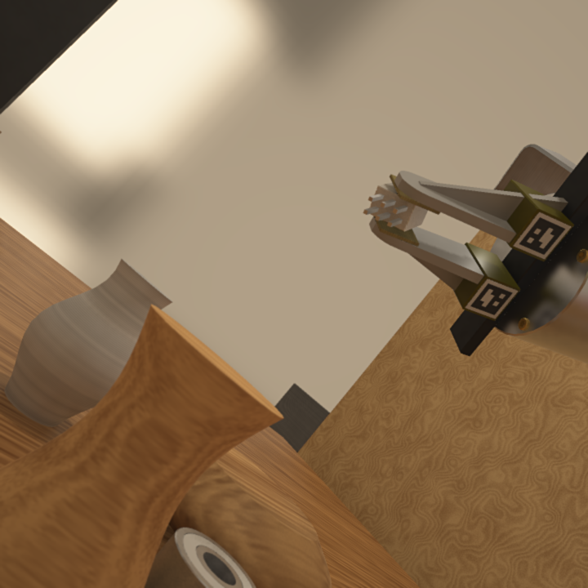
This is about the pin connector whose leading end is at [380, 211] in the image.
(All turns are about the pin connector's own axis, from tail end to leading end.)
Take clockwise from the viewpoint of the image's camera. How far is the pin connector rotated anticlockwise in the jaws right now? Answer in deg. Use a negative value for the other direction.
9

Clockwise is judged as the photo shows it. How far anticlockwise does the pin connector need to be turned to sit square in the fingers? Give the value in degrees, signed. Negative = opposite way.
-9
